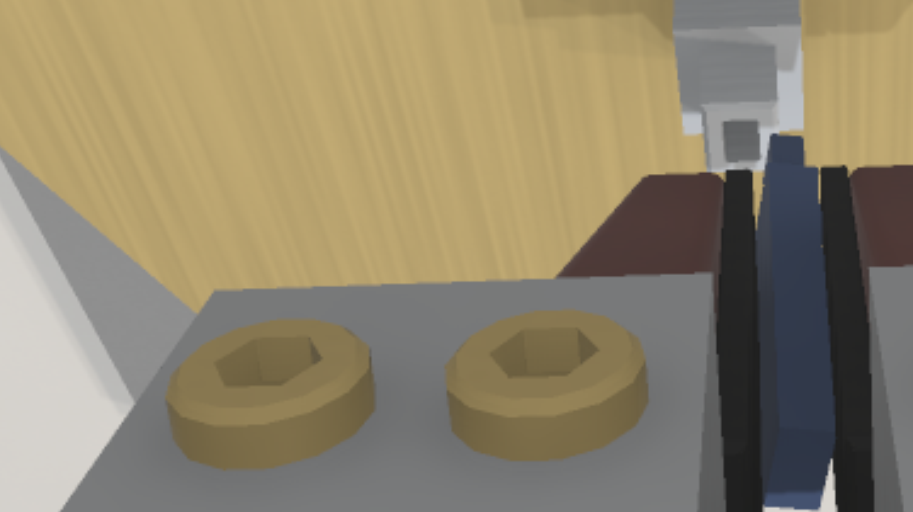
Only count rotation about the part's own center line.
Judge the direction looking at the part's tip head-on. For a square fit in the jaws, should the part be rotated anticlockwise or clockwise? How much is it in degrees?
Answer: 10° clockwise
